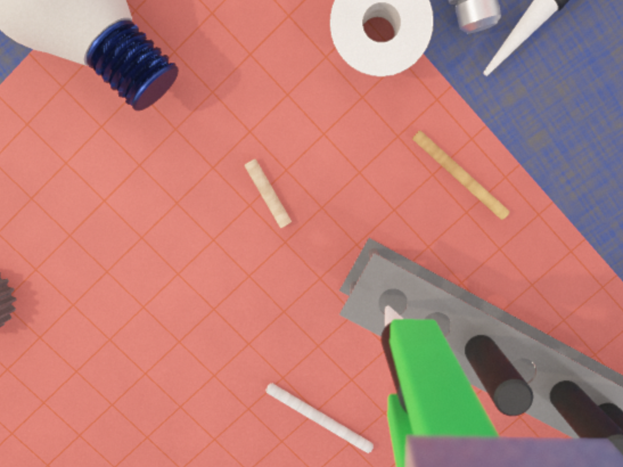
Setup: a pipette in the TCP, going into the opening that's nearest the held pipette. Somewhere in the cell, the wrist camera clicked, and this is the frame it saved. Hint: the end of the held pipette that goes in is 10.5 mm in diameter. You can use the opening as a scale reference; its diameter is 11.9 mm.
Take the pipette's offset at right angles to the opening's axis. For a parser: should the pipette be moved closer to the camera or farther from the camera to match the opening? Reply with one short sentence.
It should be moved farther from the camera.
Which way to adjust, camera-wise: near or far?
Far.
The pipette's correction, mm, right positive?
2.6 mm
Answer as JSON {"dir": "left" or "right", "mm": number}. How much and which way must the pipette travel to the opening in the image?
{"dir": "right", "mm": 2.6}
